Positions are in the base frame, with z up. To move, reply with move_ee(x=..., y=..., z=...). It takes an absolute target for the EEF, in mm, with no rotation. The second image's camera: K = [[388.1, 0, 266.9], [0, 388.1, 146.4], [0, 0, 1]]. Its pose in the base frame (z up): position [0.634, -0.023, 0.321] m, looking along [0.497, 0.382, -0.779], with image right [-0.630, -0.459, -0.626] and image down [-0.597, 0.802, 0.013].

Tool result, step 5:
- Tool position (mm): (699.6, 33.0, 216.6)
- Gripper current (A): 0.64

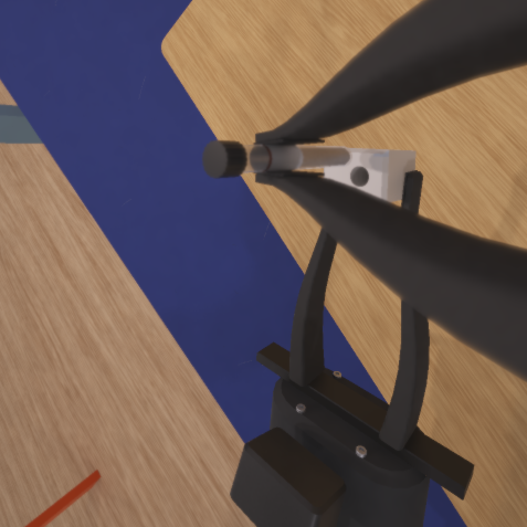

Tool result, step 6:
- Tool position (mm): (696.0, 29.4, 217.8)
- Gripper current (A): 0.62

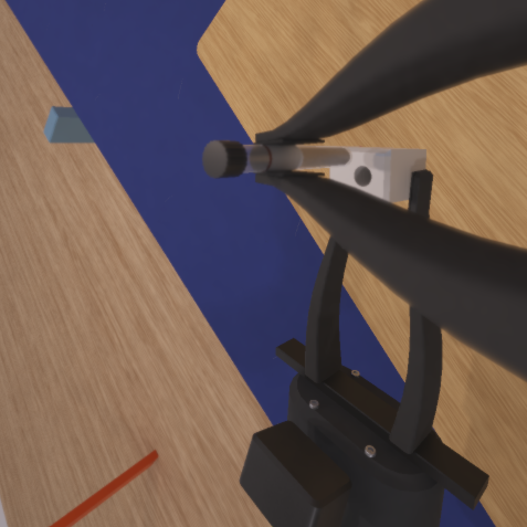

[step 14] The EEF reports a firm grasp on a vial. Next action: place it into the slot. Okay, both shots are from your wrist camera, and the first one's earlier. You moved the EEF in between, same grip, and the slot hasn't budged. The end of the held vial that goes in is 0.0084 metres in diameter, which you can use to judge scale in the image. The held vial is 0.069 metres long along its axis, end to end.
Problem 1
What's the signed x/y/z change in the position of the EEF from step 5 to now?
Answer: (-3.6, -3.6, 1.2)
